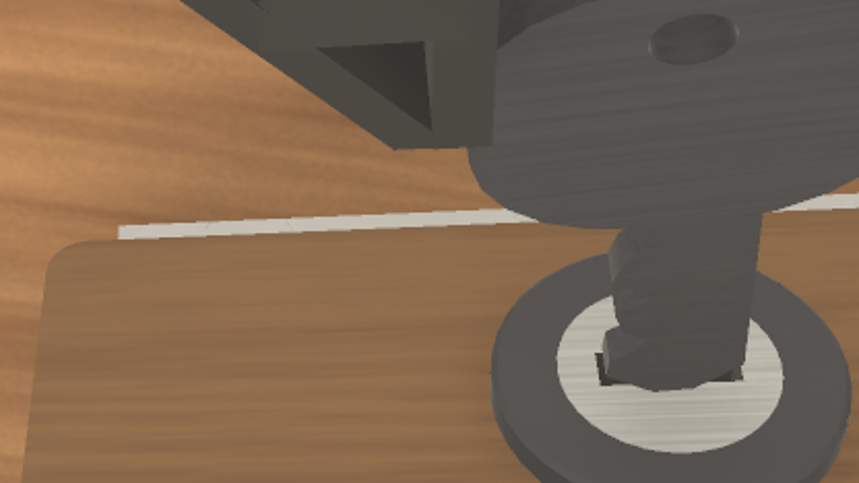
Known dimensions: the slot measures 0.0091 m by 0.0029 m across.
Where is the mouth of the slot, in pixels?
x=668, y=367
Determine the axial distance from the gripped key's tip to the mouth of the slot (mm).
2.5 mm
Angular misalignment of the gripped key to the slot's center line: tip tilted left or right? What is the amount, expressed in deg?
Right, 2°
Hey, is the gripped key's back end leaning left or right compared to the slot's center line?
Left
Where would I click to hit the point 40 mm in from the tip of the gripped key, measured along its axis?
x=688, y=8
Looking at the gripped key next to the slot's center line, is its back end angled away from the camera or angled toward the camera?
Toward
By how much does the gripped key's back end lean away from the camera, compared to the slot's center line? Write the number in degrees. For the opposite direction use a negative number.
-17
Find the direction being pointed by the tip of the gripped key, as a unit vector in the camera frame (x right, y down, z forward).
[0.22, 0.49, 0.85]
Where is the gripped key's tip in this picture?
x=671, y=375
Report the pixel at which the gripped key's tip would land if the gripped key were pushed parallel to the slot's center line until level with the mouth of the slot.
x=668, y=400
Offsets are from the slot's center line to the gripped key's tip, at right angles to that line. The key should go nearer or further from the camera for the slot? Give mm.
Further, 2.9 mm.
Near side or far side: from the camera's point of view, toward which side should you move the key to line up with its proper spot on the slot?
Far side
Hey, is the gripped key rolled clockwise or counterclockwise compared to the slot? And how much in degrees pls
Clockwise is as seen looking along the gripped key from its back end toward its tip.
0°
